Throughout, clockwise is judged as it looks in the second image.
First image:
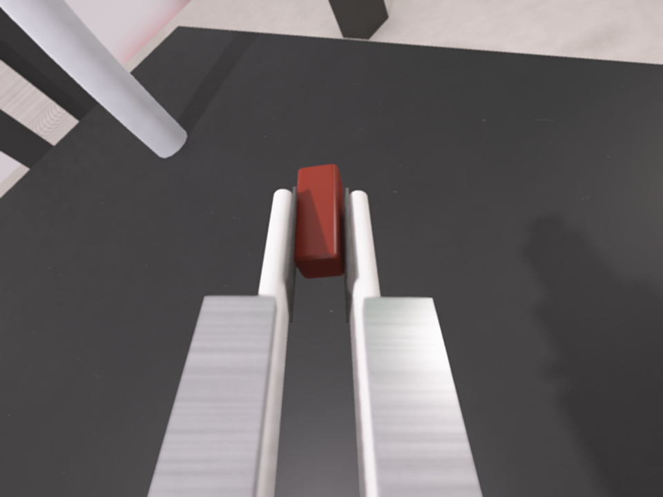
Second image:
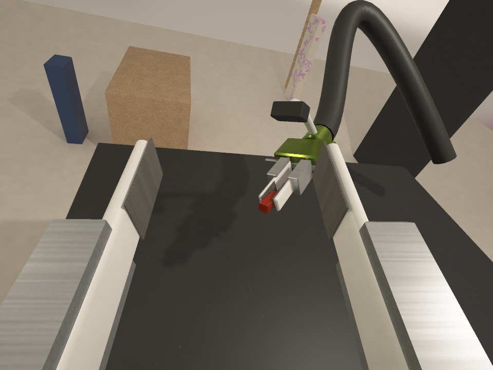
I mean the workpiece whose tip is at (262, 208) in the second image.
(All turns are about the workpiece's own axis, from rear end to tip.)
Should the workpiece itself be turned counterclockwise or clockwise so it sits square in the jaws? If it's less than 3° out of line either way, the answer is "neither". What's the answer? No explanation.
Counterclockwise
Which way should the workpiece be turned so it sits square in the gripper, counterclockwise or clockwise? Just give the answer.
Counterclockwise
